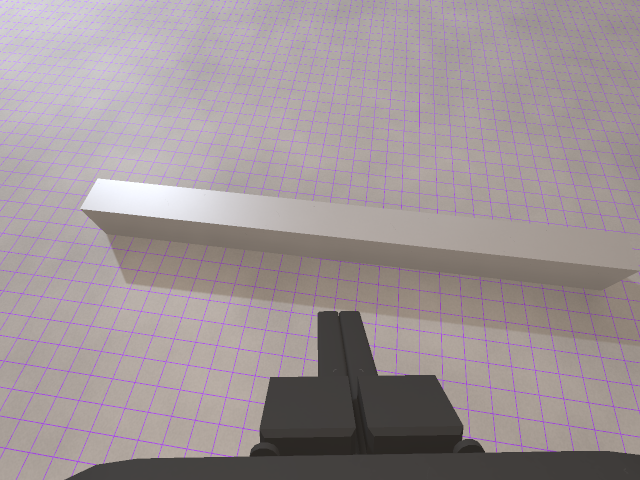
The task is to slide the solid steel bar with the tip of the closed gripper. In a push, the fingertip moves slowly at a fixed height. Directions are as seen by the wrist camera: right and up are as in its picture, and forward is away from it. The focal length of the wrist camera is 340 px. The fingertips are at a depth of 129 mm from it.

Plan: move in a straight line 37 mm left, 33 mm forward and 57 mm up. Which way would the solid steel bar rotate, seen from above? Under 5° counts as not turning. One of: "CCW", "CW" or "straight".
CW

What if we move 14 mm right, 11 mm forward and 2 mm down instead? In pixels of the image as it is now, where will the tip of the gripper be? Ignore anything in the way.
(370, 332)

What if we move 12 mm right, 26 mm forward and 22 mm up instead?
(362, 269)

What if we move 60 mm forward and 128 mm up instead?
(332, 73)
